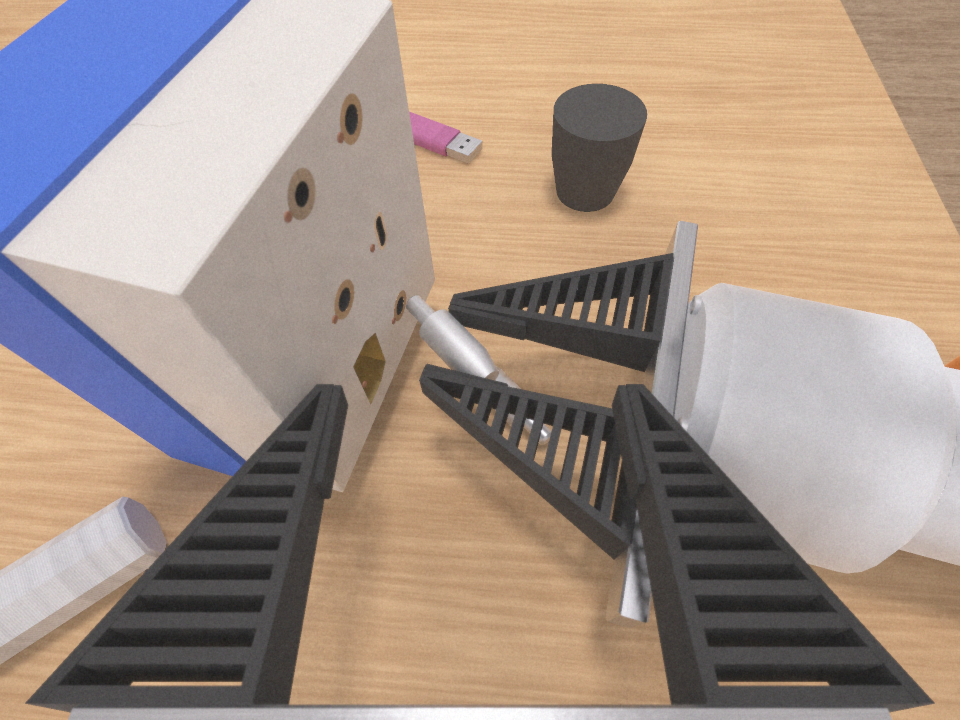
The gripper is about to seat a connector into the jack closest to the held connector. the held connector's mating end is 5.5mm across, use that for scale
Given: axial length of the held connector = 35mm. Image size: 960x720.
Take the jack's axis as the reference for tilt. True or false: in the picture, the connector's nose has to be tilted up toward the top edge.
False

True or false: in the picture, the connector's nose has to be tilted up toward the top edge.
False

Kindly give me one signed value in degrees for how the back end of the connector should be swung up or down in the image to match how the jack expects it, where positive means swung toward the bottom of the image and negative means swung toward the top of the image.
-28°

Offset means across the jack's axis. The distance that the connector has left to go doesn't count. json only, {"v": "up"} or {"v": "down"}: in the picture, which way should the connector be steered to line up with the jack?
{"v": "down"}

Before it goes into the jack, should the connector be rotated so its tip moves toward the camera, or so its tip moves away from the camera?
It should be rotated so its tip moves toward the camera.
